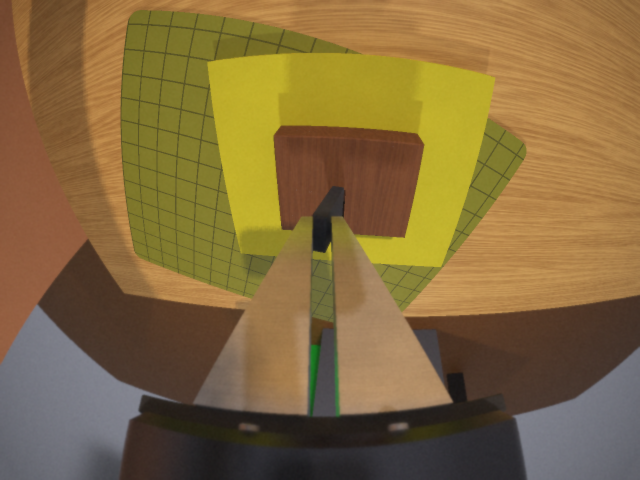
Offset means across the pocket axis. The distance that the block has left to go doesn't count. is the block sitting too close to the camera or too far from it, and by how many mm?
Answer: too close to the camera, 4.1 mm
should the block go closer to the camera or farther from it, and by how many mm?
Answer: farther from the camera, 4.1 mm
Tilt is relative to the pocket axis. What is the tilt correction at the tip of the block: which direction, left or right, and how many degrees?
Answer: Left, 11°
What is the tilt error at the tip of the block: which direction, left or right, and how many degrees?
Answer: Right, 11°
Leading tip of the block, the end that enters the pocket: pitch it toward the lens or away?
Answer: Toward the lens
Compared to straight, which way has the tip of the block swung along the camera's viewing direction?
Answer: Away from the camera
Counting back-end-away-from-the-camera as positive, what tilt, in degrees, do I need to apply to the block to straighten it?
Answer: 6 degrees
